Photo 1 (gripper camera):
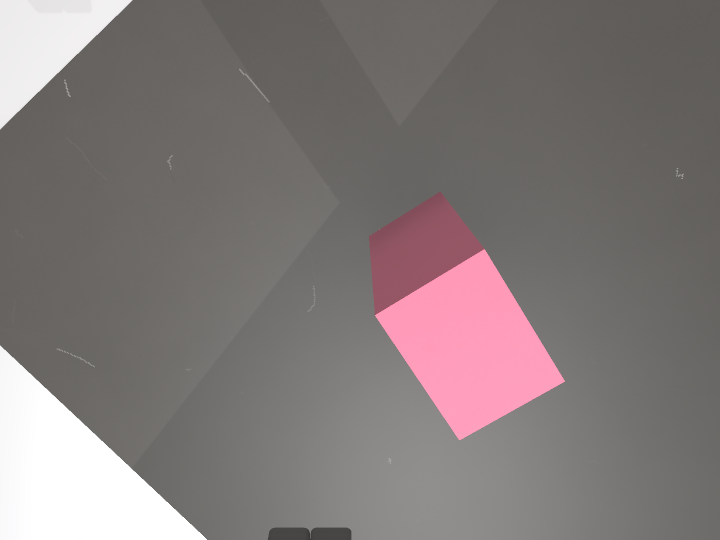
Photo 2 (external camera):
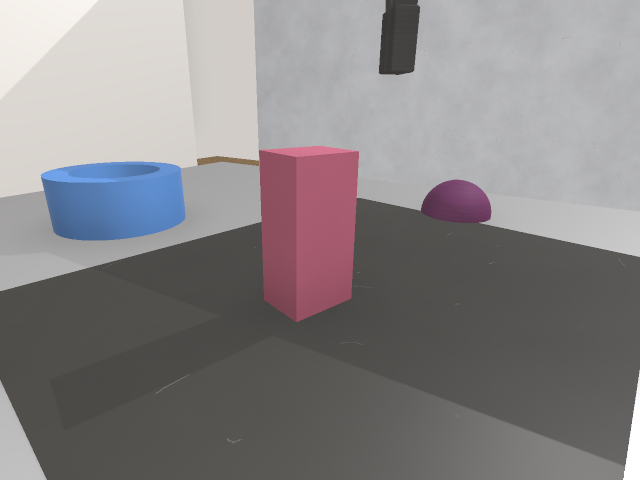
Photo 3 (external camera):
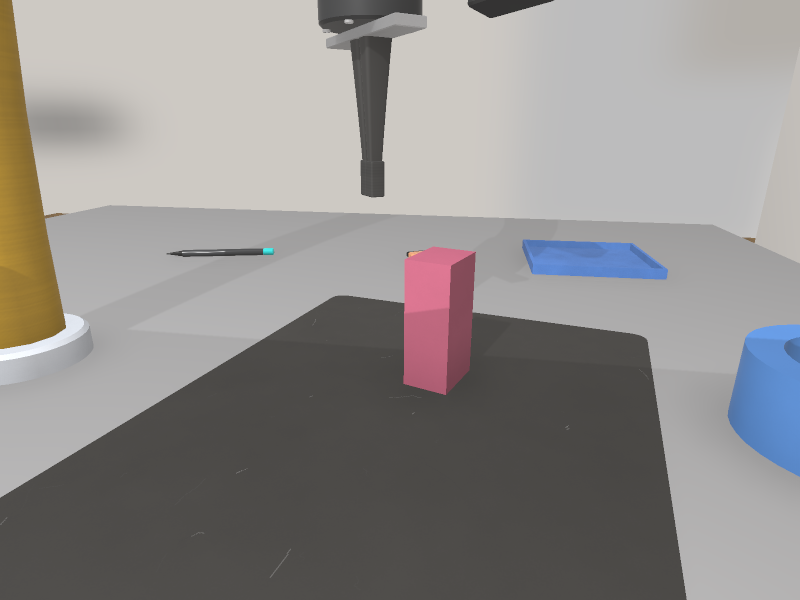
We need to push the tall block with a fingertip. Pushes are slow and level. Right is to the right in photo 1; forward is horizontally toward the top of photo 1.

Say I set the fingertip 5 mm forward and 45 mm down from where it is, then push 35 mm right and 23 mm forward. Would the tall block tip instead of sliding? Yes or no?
Yes
